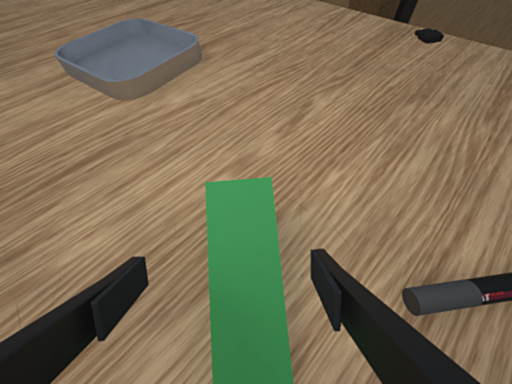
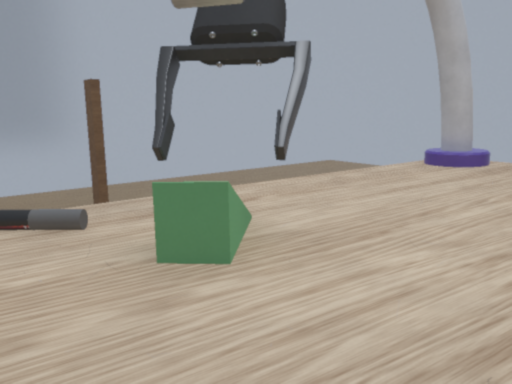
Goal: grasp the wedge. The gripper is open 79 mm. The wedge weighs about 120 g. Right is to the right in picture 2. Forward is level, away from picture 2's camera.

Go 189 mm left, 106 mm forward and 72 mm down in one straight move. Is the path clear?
No.
